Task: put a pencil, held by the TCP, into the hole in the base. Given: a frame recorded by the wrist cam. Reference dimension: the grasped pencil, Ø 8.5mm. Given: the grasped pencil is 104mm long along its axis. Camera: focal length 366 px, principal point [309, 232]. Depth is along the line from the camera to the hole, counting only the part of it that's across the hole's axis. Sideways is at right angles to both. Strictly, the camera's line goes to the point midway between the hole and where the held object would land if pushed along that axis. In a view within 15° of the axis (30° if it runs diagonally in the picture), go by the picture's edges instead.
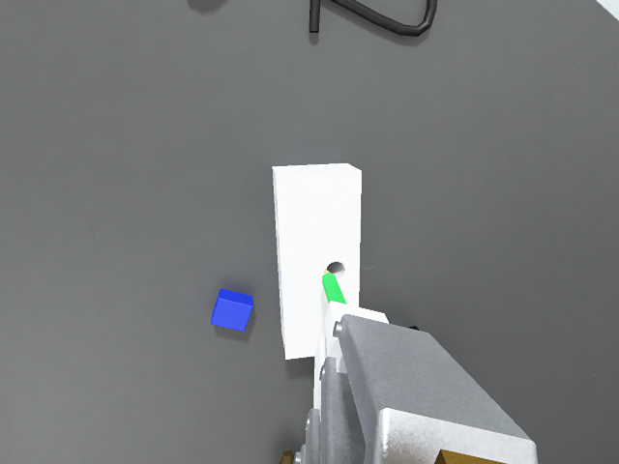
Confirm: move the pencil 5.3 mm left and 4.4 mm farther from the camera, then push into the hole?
No. That move goes the wrong way. Tilt the pencil's back end 2° right and 3° farther from the camera, pivoting on its leading end. Shift the pencil 5.3 mm right and 4.4 mm farther from the camera. Then push it straight in.
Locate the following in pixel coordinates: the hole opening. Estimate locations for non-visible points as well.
[335, 271]
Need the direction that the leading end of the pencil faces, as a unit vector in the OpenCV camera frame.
[-0.10, -0.28, 0.96]
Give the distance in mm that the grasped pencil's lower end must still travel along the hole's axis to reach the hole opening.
0.2 mm
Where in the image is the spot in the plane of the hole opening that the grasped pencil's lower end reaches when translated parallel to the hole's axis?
[325, 269]
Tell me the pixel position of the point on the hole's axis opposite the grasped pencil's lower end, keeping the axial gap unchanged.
[336, 271]
